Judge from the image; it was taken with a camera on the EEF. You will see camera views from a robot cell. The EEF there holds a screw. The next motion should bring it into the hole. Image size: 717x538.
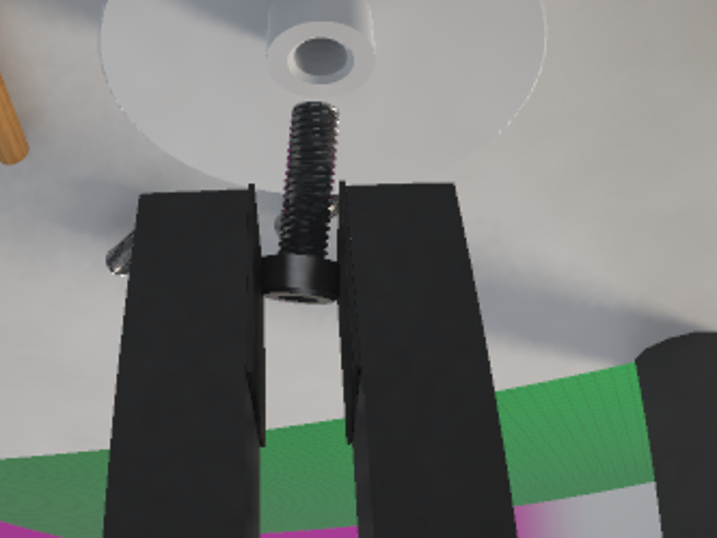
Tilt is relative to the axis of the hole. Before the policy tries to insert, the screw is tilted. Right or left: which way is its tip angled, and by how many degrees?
Right, 6 degrees

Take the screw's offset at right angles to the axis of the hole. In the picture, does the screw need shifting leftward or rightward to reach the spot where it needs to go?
It needs shifting rightward.

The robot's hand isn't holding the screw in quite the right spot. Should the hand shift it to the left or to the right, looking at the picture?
It should shift it to the right.

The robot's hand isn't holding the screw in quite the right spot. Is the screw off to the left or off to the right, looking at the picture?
It's off to the left.

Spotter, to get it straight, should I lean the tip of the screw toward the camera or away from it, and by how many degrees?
Away from the camera, 19°

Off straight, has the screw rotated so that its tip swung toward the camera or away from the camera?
Toward the camera

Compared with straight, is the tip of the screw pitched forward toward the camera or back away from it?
The tip is pitched forward toward the camera.
